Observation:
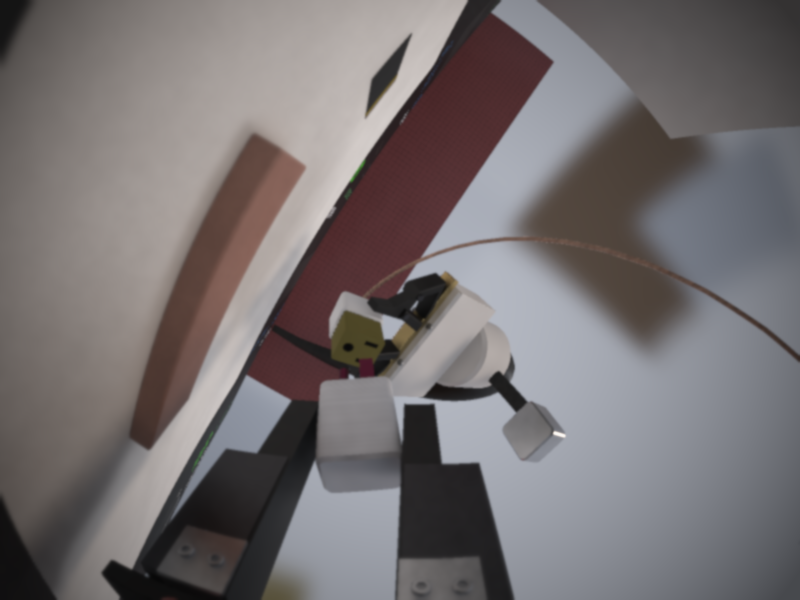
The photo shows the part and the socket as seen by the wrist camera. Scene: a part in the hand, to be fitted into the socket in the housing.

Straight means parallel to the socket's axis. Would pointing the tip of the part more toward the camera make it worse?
No

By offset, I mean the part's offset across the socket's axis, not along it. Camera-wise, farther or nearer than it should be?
Nearer

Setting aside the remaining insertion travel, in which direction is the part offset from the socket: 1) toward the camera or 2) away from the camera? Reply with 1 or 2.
1

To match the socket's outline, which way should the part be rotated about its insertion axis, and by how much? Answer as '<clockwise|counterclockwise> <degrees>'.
clockwise 28

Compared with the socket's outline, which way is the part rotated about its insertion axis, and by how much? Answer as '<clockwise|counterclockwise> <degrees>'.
counterclockwise 28

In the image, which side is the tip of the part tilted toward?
Right

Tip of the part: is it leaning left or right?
Right.

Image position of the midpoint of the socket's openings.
(358, 350)

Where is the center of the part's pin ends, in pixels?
(356, 370)

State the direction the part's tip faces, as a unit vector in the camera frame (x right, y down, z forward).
[-0.14, -0.46, 0.88]

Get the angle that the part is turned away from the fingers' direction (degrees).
18

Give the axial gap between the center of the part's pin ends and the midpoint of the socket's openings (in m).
0.0245

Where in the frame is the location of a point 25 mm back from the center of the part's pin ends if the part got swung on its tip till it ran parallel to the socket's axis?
(359, 408)

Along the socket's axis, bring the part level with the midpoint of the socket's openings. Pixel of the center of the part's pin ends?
(353, 340)
